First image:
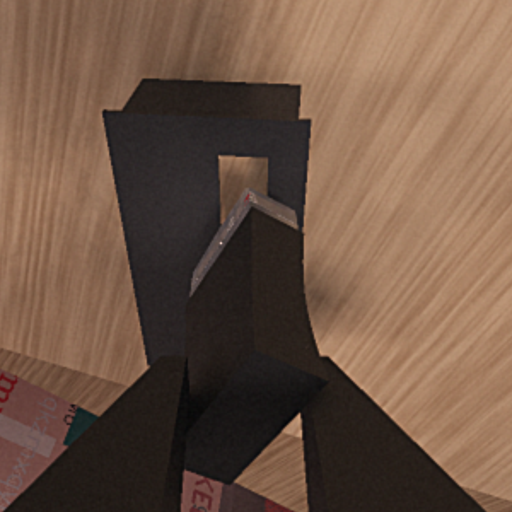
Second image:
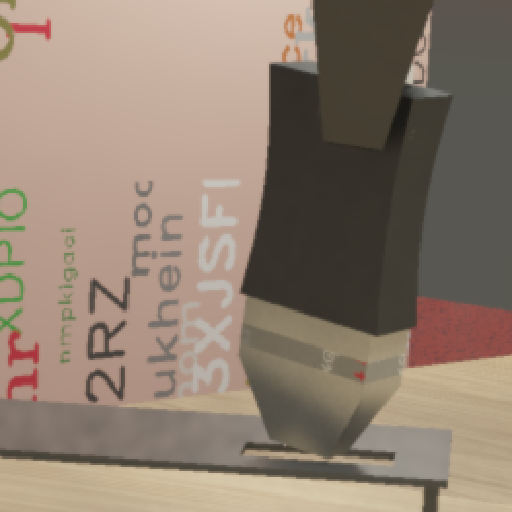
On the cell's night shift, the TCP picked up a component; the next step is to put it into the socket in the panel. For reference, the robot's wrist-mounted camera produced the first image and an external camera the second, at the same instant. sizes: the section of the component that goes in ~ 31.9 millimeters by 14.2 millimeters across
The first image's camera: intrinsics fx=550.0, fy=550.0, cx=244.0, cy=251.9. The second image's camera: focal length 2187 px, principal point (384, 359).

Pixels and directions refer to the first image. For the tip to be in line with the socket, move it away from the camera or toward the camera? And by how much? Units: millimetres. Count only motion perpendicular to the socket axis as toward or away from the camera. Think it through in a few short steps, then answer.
The first image: tip at (242, 212), socket at (243, 203)
The second image: tip at (307, 446), socket at (318, 453)
Let g be the gap along the axis, d the offset away from the first image's camera, and s the offset to the right in the first image
s ≈ 0.3 mm
In the first image it looks 2.7 mm out along the axis: 0.57 g + 0.82 d = 2.7
In the second image it looks 1.4 mm out along the axis: 0.98 g + 0.05 d - 0.19 s = 1.4
Solving: g = 1.4 mm, d = 2.3 mm
=> Toward, 2.3 mm

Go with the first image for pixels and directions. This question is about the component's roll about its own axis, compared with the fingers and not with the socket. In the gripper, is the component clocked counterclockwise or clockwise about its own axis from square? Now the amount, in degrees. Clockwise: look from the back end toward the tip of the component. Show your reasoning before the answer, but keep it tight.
Across its tip, its midline runs from (232, 207) to (251, 217)
Square in the fingers, that would run from (231, 212) to (253, 212)
So it's rolled about 30° clockwise
=> Clockwise, 30°

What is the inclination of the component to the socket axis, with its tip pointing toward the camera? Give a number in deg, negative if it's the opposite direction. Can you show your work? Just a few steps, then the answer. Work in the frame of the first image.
Tip at (242, 212)
50 mm back along its center line: (241, 322)
If it were straight, that would be at (217, 335)
The difference has a component of 16.1 px toward the camera
At about 2.95 px/mm, that's 16.1 / 2.95 = 5.5 mm
Its back end leans asin(5.5 / 50) = 6° that way, so its tip points away from the camera
=> -6

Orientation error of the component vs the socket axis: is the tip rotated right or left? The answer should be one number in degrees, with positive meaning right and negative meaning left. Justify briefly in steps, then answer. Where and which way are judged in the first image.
Tip at (242, 212)
50 mm back along its center line: (241, 322)
If it were straight, that would be at (217, 335)
The difference has a component of 20.7 px right
At about 4.33 px/mm, that's 20.7 / 4.33 = 4.8 mm
Its back end leans asin(4.8 / 50) = 6° that way, so its tip points left
=> -6

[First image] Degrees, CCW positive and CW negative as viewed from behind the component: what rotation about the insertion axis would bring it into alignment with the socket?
30°
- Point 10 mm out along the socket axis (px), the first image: (239, 223)
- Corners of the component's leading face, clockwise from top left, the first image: (245, 188), (264, 198), (239, 235), (220, 226)
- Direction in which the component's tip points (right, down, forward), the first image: [0.00, -0.56, 0.83]
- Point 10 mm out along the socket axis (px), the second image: (320, 407)
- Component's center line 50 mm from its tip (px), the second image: (341, 216)
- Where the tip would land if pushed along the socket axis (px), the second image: (307, 452)
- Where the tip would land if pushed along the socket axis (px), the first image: (242, 210)
